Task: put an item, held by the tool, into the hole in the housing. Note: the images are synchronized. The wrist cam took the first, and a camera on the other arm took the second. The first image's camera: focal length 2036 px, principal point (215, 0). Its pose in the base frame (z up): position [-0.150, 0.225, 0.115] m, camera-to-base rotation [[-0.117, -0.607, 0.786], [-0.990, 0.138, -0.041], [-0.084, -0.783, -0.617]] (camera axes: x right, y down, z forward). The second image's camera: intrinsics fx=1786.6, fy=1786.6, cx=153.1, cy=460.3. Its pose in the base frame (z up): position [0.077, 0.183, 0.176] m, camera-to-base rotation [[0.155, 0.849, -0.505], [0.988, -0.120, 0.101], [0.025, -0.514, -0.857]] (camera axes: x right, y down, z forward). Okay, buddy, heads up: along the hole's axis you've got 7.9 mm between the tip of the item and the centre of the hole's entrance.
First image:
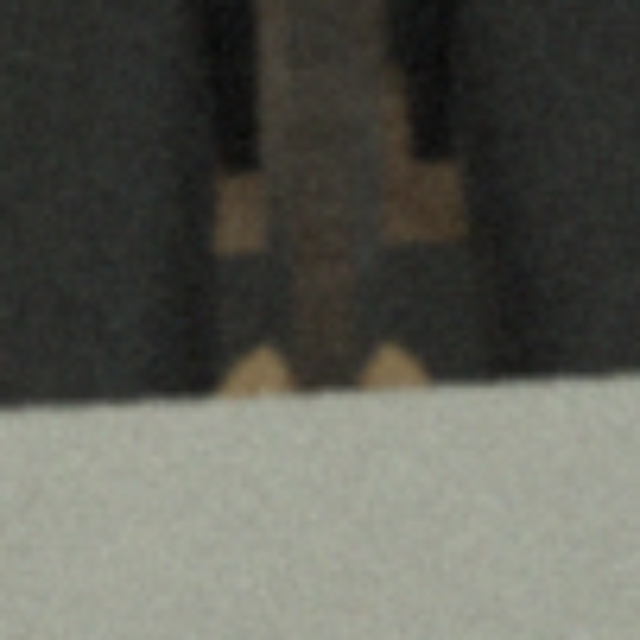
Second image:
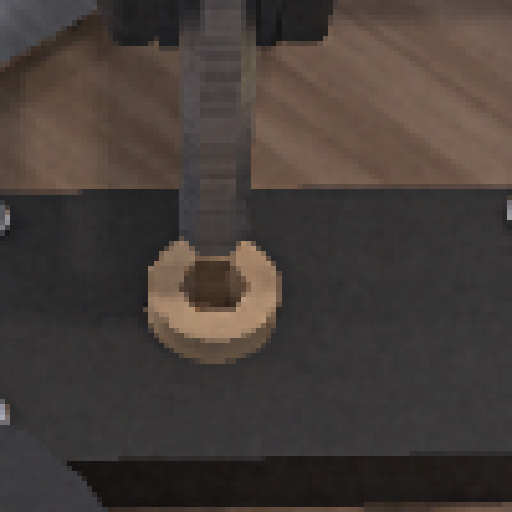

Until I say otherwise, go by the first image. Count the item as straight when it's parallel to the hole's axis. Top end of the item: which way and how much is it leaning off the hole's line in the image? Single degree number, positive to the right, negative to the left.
2°
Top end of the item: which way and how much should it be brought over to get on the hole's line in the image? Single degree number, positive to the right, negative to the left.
-2°
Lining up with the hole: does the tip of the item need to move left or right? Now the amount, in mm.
0.4 mm left
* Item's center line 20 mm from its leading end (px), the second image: (217, 122)
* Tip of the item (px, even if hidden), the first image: (326, 353)
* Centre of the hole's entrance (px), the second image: (214, 284)
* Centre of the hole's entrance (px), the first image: (325, 410)
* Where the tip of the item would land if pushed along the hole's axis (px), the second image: (210, 274)
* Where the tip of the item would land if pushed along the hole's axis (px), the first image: (332, 426)
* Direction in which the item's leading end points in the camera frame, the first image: [0.05, 0.78, 0.62]
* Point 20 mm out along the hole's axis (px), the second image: (223, 178)
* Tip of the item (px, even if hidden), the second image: (213, 234)
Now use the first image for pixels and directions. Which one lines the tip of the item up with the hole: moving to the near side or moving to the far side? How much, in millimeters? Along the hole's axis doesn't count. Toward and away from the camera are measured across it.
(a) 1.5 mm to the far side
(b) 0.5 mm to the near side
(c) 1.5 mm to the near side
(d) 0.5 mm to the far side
a
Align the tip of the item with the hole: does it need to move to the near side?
No
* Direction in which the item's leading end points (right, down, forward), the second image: [0.01, 0.51, 0.86]
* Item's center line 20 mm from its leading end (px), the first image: (321, 143)
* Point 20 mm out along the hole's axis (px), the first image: (310, 215)
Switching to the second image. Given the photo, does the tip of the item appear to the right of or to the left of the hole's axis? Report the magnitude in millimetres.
0.6 mm left
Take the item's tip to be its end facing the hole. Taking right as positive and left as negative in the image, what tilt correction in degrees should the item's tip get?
-2°
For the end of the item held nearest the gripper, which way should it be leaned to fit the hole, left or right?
right
